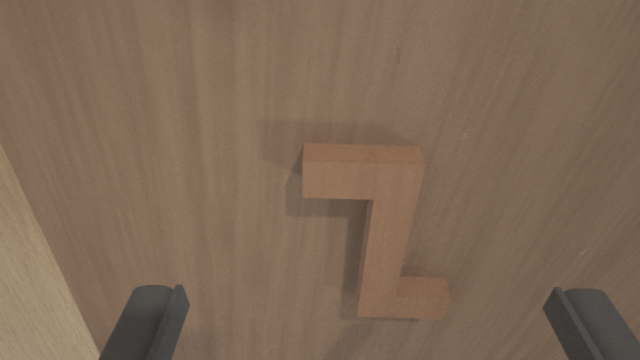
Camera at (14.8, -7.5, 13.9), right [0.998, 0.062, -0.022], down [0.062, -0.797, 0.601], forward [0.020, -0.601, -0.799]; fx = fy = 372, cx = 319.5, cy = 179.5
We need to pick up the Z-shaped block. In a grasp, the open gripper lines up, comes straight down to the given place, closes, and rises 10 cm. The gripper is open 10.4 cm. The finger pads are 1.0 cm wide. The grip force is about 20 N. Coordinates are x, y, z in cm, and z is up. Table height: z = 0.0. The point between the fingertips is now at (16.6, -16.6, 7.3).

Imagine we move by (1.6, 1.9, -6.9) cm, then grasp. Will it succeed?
No.

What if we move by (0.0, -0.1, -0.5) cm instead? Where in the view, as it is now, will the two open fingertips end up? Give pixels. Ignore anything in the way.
(192, 282) and (536, 285)

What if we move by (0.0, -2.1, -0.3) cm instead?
(199, 324) and (514, 327)
